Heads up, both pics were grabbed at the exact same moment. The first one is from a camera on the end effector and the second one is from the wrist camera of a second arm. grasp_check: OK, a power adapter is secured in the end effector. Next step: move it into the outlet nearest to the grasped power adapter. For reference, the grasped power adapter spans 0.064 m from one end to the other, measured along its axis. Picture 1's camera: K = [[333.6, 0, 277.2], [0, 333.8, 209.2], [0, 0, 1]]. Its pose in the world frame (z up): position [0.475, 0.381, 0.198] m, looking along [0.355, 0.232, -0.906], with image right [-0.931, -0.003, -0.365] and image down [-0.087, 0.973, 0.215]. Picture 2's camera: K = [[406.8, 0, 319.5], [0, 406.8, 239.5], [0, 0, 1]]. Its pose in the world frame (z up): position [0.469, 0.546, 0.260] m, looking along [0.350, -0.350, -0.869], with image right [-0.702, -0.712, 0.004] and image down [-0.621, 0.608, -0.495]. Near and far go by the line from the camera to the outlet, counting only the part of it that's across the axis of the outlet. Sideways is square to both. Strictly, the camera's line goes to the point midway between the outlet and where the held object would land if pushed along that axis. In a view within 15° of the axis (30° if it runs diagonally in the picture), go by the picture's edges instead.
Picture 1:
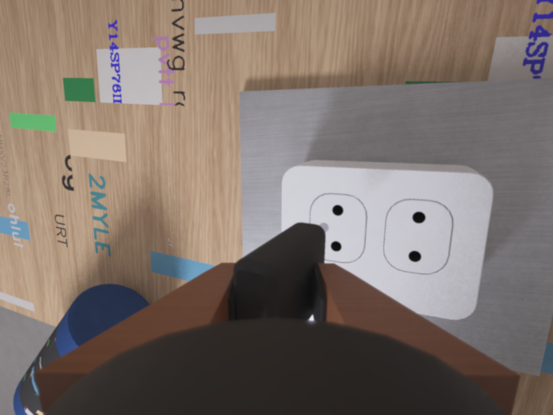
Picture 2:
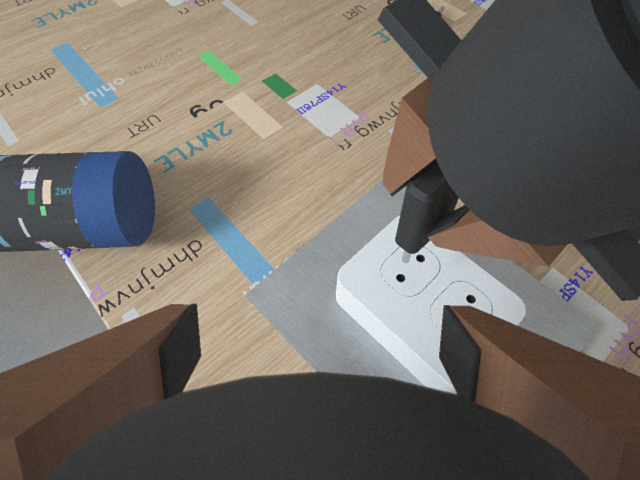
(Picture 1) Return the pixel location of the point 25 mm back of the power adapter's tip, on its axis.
(303, 268)
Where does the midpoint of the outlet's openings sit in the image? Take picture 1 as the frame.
(336, 228)
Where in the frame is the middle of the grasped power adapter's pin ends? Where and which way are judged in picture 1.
(323, 247)
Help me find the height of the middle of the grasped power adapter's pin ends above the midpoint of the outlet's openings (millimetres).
25.2
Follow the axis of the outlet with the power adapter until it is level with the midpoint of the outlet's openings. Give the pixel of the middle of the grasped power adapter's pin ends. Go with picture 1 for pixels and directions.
(335, 232)
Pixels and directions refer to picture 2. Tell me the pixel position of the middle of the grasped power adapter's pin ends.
(416, 249)
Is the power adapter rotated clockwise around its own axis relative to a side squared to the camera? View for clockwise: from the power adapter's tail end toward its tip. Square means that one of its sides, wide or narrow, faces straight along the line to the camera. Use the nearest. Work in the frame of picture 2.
yes
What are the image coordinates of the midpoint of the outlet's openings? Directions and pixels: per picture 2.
(410, 268)
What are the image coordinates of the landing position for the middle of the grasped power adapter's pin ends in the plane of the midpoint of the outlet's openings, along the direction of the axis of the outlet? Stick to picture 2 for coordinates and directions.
(407, 269)
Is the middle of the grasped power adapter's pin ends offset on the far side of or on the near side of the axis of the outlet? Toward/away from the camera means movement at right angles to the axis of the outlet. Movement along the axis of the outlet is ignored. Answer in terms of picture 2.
near side
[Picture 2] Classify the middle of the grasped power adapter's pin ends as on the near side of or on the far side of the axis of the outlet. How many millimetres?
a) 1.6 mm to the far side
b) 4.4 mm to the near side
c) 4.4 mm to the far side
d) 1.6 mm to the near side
d
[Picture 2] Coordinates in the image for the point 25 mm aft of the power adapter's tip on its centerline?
(424, 224)
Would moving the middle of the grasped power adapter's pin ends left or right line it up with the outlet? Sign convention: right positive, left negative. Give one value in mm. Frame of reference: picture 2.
1.3
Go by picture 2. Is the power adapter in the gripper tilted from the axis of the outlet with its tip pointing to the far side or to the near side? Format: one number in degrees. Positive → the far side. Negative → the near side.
-1
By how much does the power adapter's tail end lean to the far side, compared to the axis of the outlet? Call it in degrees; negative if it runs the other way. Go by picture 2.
1
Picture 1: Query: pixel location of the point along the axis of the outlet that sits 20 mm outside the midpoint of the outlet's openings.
(327, 240)
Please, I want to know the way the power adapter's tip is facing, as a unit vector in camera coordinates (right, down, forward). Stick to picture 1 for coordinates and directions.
[0.42, -0.21, 0.88]
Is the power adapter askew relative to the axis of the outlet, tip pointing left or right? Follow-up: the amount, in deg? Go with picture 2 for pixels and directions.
3° right
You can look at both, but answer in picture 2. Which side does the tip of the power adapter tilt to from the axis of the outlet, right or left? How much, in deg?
3° right
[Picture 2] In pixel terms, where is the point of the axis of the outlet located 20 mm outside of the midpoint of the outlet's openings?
(417, 252)
